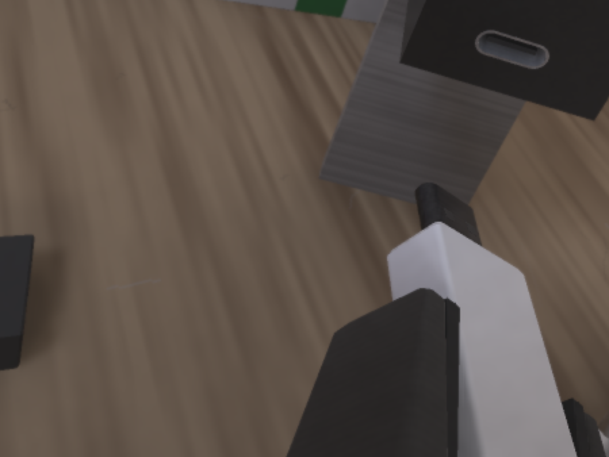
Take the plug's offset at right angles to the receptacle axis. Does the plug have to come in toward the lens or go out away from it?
in
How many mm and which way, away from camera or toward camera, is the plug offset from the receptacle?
2.9 mm away from the camera.
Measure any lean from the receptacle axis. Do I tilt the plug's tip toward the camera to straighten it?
No.
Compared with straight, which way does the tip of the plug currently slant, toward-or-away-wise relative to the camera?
Toward the camera
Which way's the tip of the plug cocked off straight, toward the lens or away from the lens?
Toward
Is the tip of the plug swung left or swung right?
It's swung left.
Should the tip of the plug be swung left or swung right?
It should be swung right.
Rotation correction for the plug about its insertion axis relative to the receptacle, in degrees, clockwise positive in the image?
-32
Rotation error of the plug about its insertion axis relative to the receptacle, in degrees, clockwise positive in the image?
+32
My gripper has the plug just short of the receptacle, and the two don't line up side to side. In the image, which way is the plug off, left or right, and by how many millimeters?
Left, 7.9 mm
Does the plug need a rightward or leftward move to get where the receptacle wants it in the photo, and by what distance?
Rightward, 7.9 mm
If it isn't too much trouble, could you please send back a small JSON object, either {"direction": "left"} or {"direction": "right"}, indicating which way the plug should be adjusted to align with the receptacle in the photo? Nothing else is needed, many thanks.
{"direction": "right"}
